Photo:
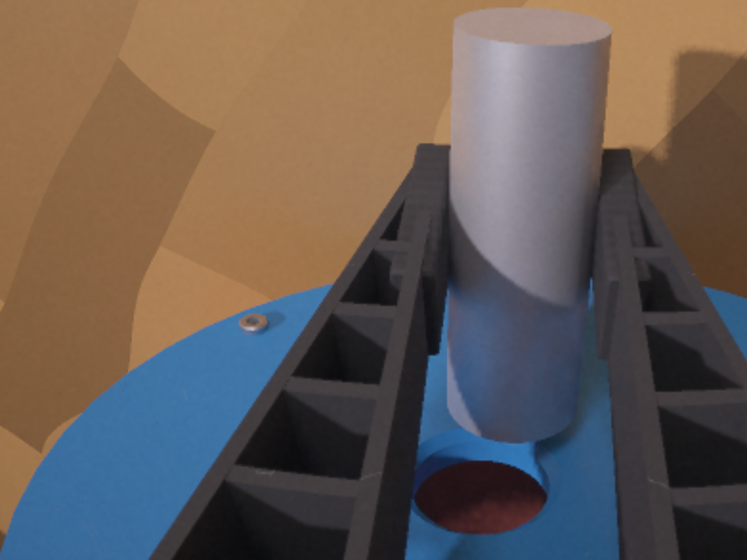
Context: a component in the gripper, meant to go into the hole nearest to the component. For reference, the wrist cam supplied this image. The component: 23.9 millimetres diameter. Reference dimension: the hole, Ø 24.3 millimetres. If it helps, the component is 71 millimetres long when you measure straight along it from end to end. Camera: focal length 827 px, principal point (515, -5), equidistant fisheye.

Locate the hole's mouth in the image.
(480, 477)

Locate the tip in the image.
(512, 400)

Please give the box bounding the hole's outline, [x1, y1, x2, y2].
[410, 433, 549, 526]

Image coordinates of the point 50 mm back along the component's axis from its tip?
(526, 153)

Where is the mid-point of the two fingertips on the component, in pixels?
(522, 187)

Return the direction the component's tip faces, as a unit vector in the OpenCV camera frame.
[-0.04, 0.98, 0.20]

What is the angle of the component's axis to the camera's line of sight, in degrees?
50.5 degrees

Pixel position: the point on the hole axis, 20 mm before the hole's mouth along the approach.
(478, 392)

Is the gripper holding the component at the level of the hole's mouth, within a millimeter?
no

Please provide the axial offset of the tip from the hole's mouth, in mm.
7.2 mm

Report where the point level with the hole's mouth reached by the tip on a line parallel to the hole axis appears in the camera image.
(512, 429)

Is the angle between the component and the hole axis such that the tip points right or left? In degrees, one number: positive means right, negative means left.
-2.0

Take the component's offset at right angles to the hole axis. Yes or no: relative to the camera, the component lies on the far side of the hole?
Yes

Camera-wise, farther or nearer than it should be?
Farther
